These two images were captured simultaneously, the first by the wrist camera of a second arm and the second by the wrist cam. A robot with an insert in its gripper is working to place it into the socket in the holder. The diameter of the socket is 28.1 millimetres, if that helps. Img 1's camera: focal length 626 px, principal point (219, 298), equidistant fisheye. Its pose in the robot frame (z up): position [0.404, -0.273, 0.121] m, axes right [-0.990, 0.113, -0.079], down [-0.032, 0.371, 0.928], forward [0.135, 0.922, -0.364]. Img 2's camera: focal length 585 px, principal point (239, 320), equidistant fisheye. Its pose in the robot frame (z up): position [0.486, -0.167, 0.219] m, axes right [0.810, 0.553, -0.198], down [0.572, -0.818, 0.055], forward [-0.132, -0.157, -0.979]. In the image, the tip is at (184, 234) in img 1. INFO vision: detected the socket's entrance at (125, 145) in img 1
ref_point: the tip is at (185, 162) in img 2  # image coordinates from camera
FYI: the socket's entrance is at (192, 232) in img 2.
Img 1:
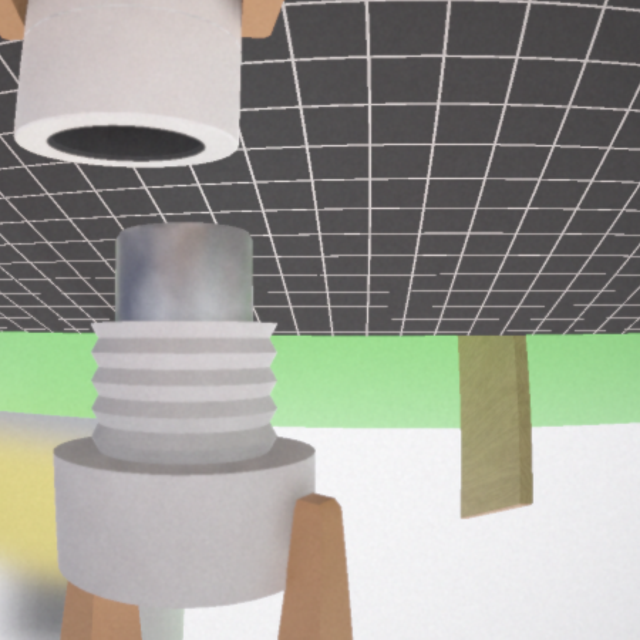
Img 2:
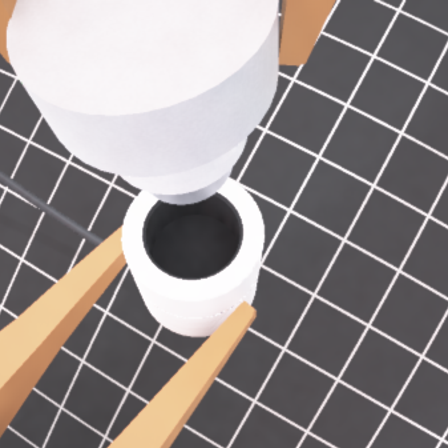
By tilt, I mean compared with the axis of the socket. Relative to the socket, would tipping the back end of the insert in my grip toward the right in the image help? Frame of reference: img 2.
Yes
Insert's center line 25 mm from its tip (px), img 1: (184, 361)
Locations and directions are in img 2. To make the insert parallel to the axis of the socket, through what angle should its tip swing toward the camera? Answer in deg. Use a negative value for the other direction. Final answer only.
1
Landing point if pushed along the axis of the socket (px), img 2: (188, 188)
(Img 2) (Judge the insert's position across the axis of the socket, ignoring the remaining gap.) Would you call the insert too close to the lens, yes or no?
No
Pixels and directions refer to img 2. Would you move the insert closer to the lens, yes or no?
Yes
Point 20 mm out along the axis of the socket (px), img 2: (188, 201)
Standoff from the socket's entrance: 15.8 mm
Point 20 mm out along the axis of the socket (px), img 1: (121, 251)
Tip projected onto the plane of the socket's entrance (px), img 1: (187, 156)
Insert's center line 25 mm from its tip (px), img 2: (171, 114)
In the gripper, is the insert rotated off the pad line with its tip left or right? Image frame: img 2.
Right
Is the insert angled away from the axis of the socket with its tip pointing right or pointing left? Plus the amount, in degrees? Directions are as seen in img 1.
1° left
